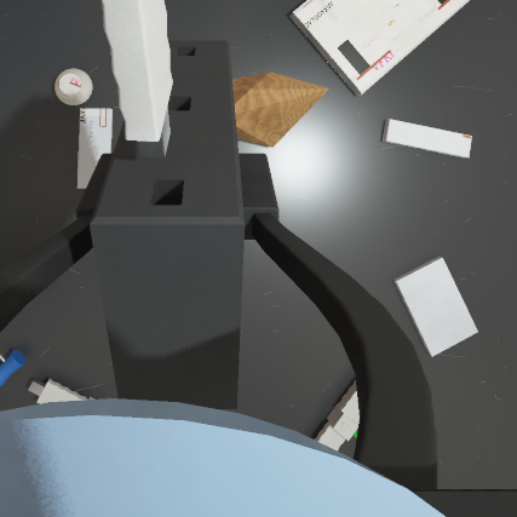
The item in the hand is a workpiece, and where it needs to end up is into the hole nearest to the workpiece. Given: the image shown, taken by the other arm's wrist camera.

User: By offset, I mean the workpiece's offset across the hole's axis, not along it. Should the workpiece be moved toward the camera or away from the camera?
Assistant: toward the camera
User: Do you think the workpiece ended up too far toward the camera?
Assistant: No
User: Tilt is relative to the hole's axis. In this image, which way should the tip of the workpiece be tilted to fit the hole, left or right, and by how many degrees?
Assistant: Left, 2.4 degrees
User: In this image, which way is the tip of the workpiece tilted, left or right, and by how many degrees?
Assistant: Right, 2.4 degrees
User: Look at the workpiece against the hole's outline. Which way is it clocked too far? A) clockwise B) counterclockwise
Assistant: A
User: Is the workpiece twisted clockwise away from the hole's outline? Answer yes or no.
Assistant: Yes
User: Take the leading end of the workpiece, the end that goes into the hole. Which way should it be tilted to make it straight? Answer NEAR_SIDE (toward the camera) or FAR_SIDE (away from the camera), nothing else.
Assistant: NEAR_SIDE
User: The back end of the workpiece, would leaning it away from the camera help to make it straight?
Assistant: Yes
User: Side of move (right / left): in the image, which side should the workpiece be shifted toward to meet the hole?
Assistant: Right
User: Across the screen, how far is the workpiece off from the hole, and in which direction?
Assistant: 1.7 mm to the left
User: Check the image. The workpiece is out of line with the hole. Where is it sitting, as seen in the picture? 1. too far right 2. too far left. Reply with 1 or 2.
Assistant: 2
